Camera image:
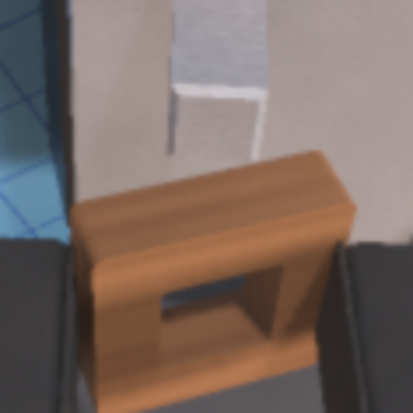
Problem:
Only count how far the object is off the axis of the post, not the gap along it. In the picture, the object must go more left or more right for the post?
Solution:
More right
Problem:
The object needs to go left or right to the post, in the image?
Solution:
Right
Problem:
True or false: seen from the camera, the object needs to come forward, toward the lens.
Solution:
False
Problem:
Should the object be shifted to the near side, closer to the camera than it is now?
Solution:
No
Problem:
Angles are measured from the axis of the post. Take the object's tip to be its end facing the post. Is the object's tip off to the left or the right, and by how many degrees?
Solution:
The left, 20.8°
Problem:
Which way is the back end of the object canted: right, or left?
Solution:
It's canted right.
